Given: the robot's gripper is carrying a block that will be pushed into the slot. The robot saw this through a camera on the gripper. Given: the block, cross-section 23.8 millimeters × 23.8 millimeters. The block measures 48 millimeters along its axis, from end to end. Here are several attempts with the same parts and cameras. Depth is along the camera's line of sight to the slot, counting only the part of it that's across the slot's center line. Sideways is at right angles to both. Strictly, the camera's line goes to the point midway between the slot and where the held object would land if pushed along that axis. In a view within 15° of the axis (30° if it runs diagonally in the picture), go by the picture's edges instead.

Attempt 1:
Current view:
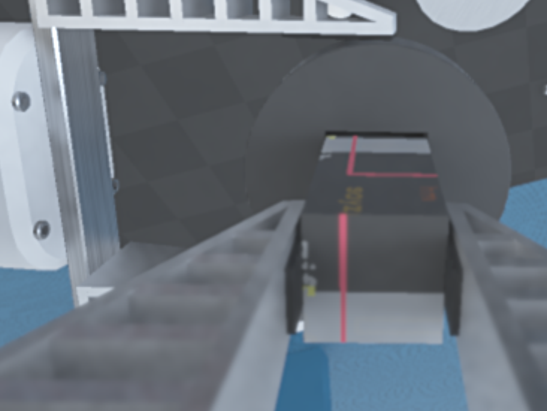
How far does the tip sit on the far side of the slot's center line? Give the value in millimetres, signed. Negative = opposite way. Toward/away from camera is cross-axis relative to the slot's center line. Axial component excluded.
0.0

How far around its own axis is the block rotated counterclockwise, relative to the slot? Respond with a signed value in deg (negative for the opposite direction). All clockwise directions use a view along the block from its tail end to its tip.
0.0

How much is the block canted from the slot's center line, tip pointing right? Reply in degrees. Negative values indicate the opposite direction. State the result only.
0.0

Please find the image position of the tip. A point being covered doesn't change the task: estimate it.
(375, 183)

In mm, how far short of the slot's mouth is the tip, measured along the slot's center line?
2.1 mm

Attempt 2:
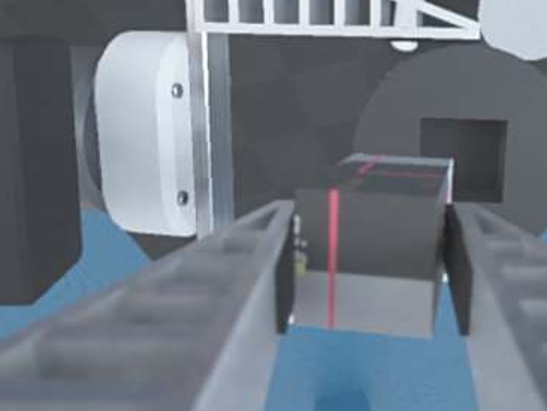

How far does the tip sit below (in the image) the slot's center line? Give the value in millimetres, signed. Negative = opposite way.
3.9

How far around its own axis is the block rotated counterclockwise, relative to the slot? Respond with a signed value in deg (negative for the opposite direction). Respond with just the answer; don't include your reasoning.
0.0

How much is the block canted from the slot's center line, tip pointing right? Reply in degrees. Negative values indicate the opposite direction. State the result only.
5.4

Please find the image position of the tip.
(402, 203)

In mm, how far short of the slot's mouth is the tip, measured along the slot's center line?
Hard to tell when looking along the axis: roughly 20 to 38 mm. A look from the side would settle it.

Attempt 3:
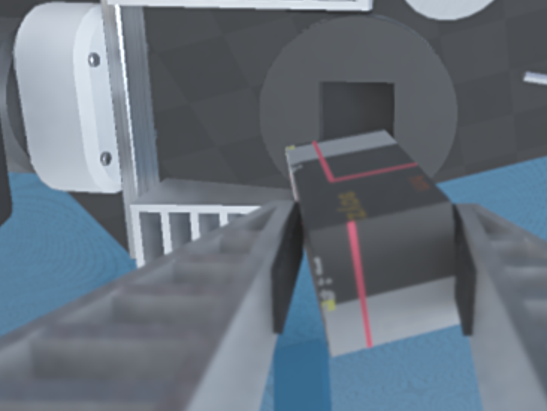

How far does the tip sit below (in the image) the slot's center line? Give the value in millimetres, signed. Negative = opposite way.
2.7

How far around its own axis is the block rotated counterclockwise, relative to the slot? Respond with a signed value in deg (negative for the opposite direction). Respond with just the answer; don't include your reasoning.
8.2

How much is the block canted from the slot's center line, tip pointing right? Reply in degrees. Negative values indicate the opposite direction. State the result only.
-13.3

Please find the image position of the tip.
(342, 183)

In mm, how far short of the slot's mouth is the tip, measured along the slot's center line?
Hard to tell when looking along the axis: roughly 43 to 64 mm. A look from the side would settle it.

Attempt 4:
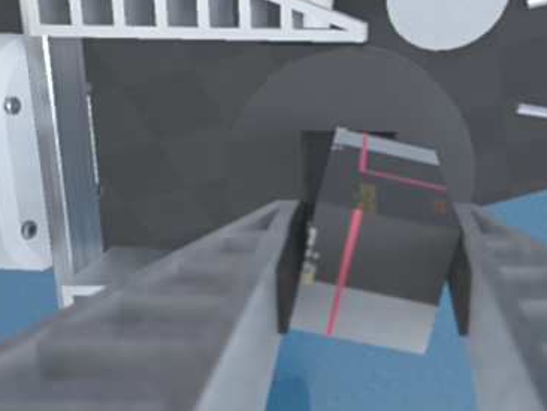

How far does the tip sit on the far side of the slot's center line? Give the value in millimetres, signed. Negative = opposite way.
-2.0

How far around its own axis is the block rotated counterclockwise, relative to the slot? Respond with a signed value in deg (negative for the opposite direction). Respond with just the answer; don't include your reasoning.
-12.2

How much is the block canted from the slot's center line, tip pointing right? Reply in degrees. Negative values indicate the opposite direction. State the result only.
2.1

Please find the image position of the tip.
(375, 183)

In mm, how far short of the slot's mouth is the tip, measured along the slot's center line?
12.4 mm

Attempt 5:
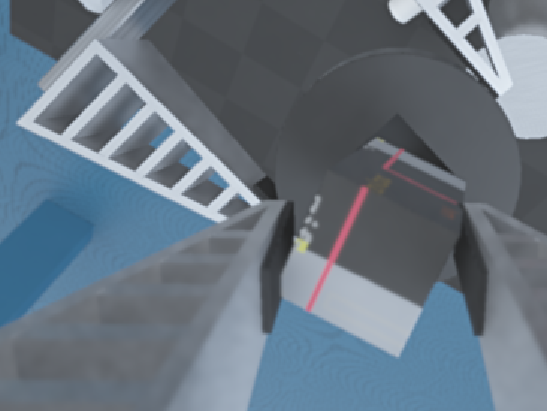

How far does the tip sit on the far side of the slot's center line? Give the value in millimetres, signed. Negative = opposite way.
1.7

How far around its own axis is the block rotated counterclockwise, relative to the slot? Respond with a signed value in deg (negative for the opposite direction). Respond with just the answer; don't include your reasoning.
23.0

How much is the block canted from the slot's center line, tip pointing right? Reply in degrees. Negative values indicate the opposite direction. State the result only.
7.4

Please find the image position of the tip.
(400, 201)

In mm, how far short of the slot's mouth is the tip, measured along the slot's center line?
14.3 mm

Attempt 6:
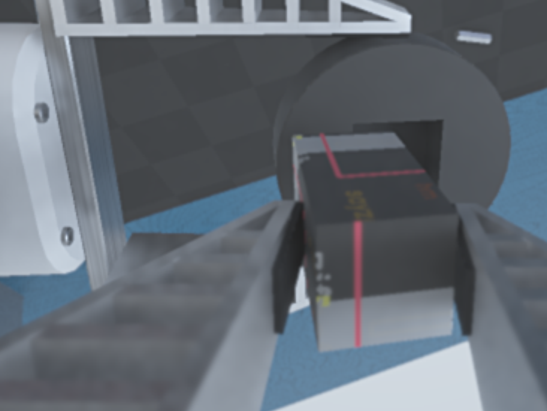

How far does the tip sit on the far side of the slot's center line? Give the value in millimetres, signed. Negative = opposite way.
-10.4

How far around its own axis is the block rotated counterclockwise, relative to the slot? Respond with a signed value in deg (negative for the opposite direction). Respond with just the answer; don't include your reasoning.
0.0

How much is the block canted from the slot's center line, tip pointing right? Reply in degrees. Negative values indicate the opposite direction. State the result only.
-2.0

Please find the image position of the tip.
(343, 179)

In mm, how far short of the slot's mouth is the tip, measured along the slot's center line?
15.0 mm

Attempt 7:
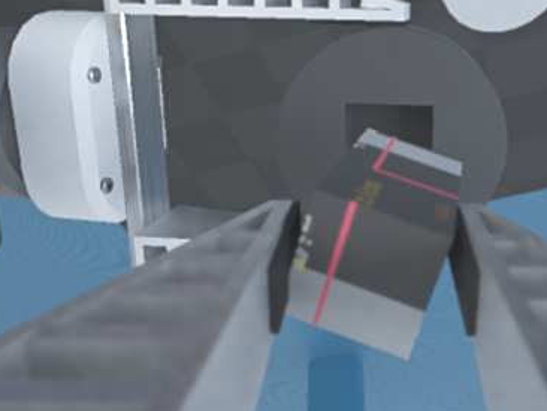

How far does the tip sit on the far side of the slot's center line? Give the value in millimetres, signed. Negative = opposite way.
2.7

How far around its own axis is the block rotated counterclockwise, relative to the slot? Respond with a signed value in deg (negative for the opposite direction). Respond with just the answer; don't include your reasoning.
-16.3

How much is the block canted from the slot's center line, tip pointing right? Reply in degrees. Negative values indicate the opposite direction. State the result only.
5.6

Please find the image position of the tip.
(400, 188)

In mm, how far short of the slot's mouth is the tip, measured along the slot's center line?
25.6 mm

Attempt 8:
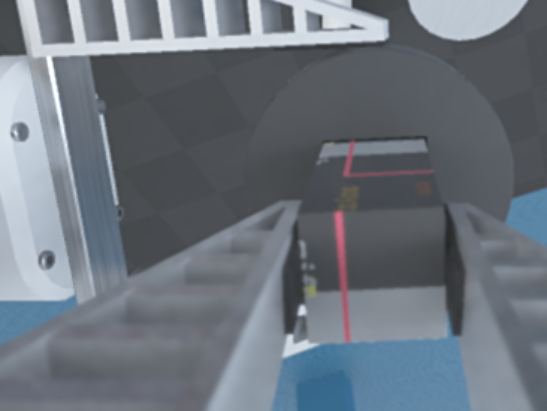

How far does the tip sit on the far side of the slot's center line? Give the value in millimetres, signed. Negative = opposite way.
-0.2

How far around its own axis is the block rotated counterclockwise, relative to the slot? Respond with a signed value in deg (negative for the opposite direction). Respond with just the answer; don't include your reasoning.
0.0

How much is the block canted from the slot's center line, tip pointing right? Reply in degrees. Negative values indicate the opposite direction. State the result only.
0.3

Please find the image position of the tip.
(376, 187)

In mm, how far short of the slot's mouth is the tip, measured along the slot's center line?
0.2 mm
